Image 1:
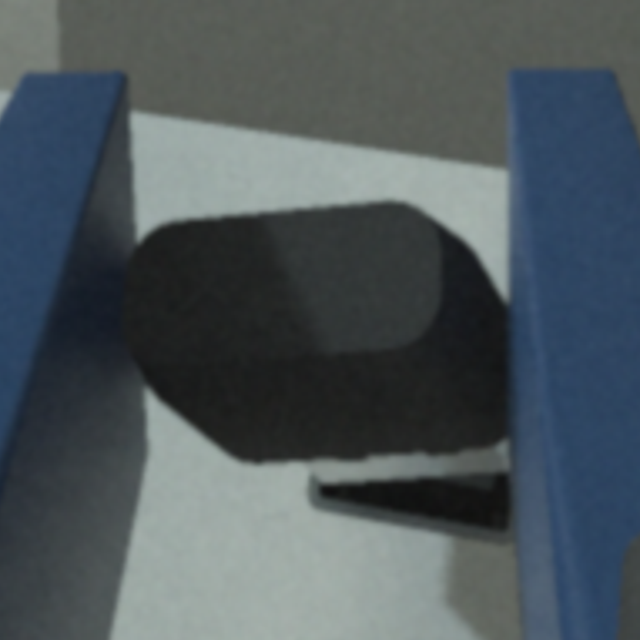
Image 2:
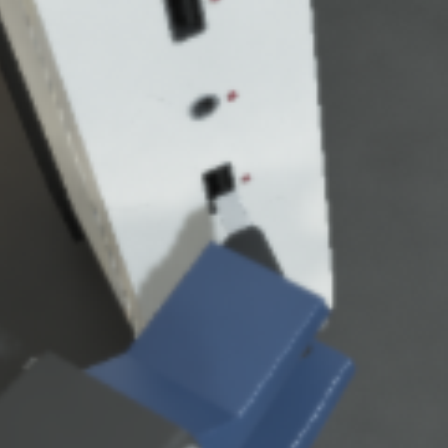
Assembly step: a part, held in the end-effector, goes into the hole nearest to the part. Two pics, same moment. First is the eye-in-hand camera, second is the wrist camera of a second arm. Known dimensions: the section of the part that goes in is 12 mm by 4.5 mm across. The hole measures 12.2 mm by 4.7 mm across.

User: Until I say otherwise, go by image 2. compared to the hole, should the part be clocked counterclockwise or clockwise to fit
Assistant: clockwise
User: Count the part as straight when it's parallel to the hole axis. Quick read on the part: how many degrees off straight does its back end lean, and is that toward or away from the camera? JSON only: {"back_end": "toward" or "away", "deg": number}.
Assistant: {"back_end": "toward", "deg": 12}
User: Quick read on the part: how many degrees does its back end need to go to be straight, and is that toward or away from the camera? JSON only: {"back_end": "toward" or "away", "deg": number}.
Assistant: {"back_end": "away", "deg": 12}
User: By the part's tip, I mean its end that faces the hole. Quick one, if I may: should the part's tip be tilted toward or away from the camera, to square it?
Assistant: Toward
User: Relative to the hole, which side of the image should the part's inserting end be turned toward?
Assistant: Left
